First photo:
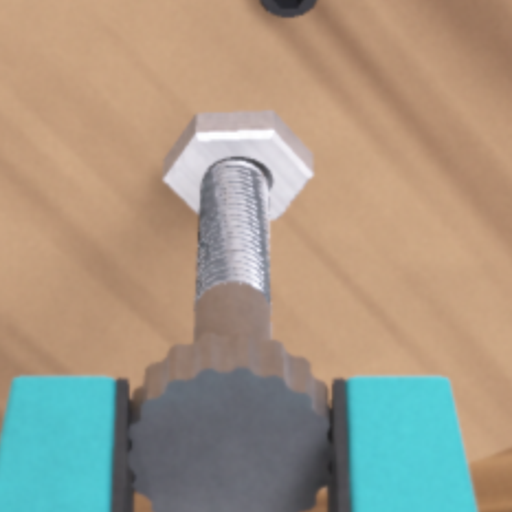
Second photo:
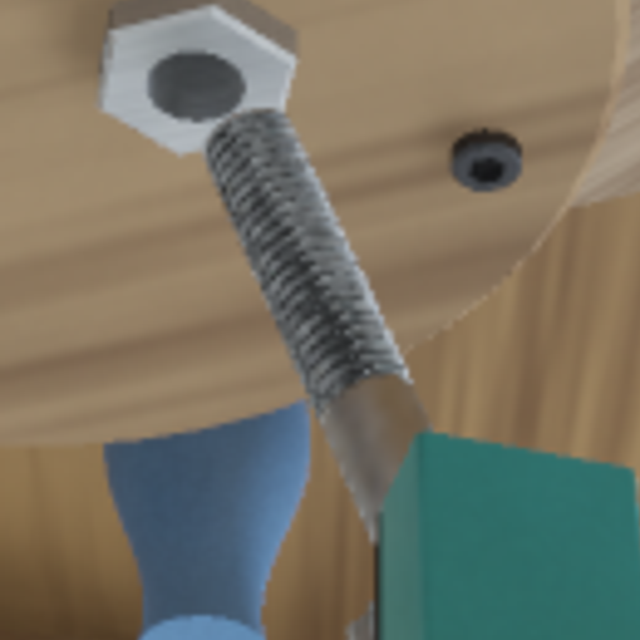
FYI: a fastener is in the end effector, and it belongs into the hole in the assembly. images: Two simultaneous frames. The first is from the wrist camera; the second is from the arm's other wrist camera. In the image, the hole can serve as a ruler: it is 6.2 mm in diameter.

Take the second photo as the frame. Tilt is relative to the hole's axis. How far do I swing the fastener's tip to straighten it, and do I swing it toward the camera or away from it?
4°, away from the camera

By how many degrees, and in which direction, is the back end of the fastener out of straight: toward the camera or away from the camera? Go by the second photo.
4°, away from the camera

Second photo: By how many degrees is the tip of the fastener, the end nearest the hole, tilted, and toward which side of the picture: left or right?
20° to the left

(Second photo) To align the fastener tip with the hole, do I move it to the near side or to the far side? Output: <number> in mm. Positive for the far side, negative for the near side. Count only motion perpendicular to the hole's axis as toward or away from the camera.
0

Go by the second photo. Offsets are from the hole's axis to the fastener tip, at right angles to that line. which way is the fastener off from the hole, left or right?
right

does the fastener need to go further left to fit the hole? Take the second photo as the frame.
yes
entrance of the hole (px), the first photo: [238, 180]
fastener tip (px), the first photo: [234, 189]
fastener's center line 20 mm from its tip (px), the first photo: [232, 309]
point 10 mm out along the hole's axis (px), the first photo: [238, 269]
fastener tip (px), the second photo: [246, 138]
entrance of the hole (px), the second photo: [195, 87]
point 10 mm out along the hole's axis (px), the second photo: [191, 208]
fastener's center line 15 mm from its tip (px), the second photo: [332, 329]
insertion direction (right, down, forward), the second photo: [-0.03, -0.82, 0.58]
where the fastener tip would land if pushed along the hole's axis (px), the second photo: [247, 92]
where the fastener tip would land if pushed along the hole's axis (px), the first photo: [234, 155]
